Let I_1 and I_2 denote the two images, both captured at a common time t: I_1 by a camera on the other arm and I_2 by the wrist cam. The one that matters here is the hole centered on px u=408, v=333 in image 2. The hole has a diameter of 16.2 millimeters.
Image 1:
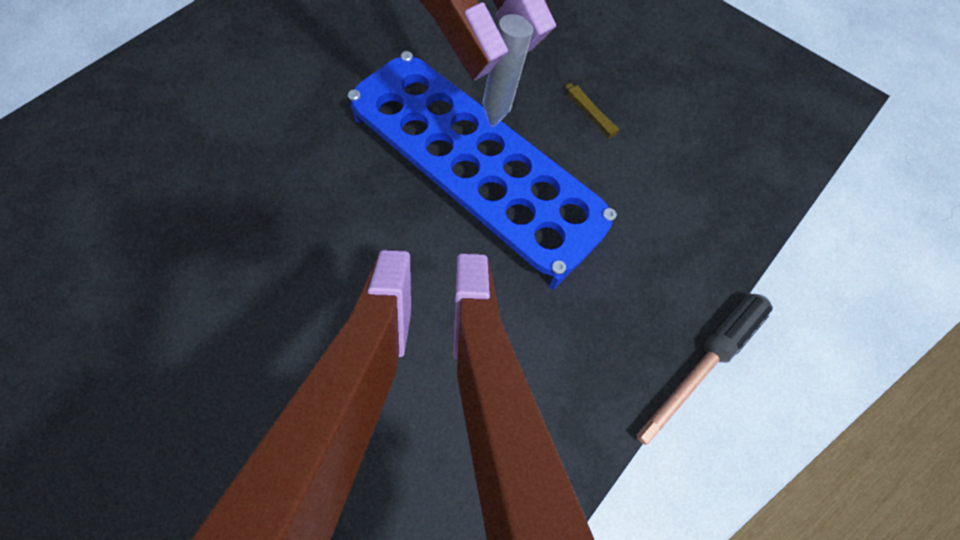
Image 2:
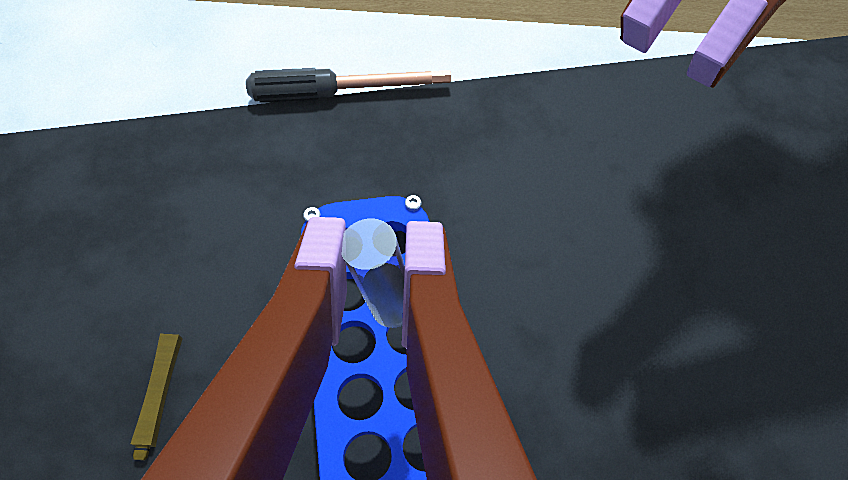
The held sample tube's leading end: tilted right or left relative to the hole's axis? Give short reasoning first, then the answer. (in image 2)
Leading end at [399, 319]
50 mm back along its center line: [368, 243]
If it were straight, that would be at [401, 242]
The difference has a component of 33.7 px left
At about 4.51 px/mm, that's 33.7 / 4.51 = 7.5 mm
Its top leans asin(7.5 / 50) = 9° that way, so its leading end points right
Answer: right
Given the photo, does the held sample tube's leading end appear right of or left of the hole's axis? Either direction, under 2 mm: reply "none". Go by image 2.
left
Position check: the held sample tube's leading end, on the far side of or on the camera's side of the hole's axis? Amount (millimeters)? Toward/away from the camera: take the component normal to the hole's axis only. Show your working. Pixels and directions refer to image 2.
Image 2: leading end at [399, 319], hole at [408, 333]
Image 1: leading end at [492, 124], hole at [492, 188]
Let g be the gap along the axis, d the offset away from image 2's camera, and s the offset to the right in image 2
s ≈ -3.2 mm
In image 2 it looks 3.8 mm out along the axis: 0.32 g + 0.95 d + 0.02 s = 3.8
In image 1 it looks 28.8 mm out along the axis: 0.53 g - 0.64 d - 0.56 s = 28.8
Solving: g = 39.7 mm, d = -9.3 mm
Answer: camera's side, 9.3 mm
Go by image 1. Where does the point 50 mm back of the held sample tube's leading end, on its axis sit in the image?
[516, 25]
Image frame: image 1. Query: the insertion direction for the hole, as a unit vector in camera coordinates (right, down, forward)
[-0.03, 0.37, 0.93]
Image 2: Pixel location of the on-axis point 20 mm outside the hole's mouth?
[409, 314]
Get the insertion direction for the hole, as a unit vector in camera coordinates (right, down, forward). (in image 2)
[-0.05, 0.47, 0.88]
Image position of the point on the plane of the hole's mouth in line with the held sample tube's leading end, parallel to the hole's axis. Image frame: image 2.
[397, 357]
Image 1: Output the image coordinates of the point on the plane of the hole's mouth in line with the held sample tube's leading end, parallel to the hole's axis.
[487, 172]
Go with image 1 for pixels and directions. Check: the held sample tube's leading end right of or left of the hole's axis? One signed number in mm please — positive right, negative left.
-3.6
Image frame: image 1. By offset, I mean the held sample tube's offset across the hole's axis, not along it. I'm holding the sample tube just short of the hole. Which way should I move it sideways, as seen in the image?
Right.
